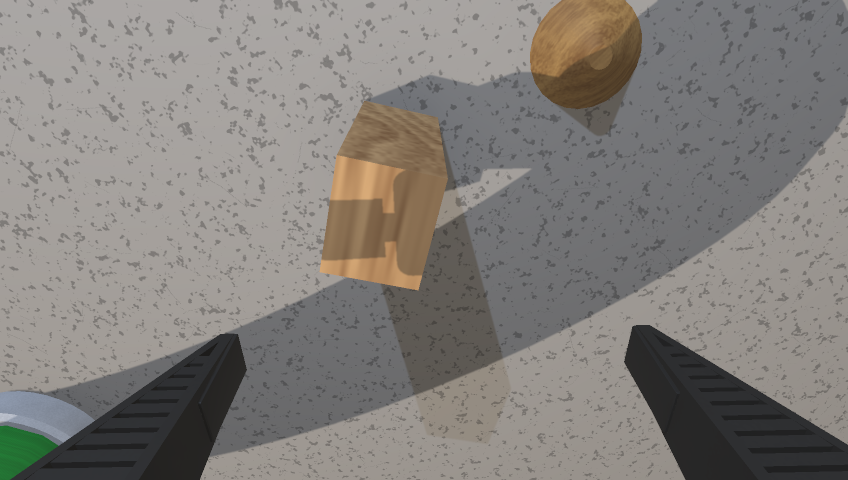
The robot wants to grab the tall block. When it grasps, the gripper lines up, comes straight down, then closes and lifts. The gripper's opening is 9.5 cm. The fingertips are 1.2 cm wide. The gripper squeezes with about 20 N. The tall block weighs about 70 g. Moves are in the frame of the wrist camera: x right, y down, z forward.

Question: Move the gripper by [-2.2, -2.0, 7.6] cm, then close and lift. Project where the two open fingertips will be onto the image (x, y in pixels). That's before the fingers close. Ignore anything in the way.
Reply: [261, 259] and [493, 254]

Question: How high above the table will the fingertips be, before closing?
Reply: 5.0 cm

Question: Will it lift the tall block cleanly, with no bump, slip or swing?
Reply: No

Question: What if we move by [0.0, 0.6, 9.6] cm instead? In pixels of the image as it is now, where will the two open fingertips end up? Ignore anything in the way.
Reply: [324, 314] and [535, 309]
